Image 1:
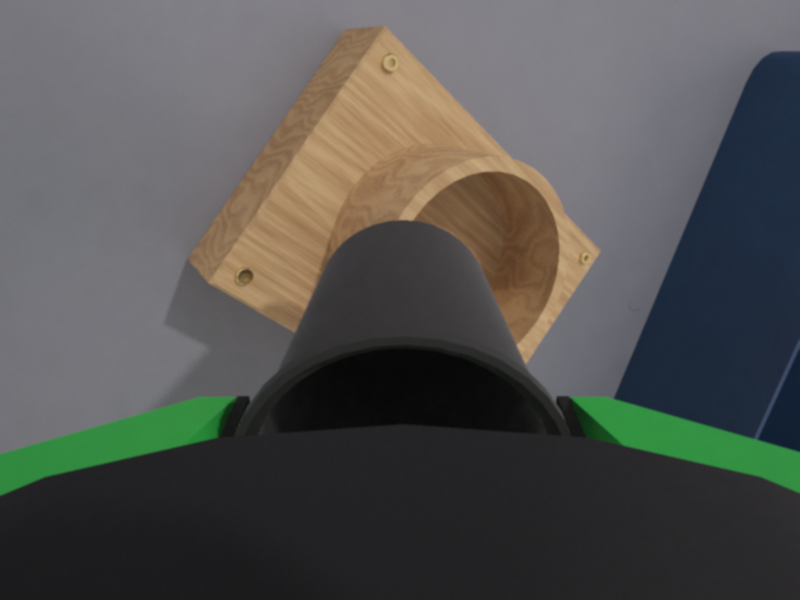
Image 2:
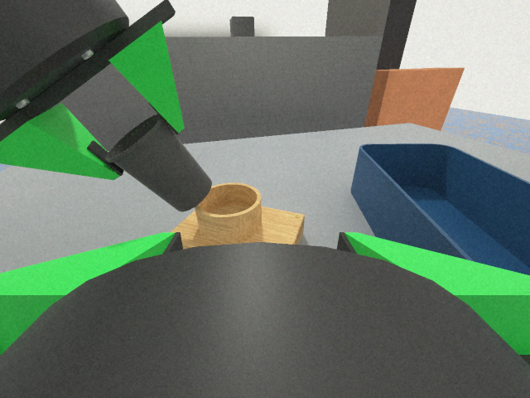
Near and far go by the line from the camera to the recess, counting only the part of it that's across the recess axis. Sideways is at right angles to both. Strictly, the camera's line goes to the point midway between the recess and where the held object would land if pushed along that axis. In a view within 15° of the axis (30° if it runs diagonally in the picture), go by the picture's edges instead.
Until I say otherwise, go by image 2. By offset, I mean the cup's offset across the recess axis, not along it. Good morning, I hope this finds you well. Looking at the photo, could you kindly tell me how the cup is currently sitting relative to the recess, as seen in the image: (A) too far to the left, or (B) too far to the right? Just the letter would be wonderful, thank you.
A
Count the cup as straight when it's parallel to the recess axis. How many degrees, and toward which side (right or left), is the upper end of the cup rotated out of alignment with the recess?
29° to the left
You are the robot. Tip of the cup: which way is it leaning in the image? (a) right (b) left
a
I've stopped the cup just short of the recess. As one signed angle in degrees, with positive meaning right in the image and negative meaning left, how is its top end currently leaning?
-29°
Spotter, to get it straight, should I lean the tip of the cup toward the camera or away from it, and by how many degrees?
Toward the camera, 6°
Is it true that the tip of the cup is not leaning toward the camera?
Yes
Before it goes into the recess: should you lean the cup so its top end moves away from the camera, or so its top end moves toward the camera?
away
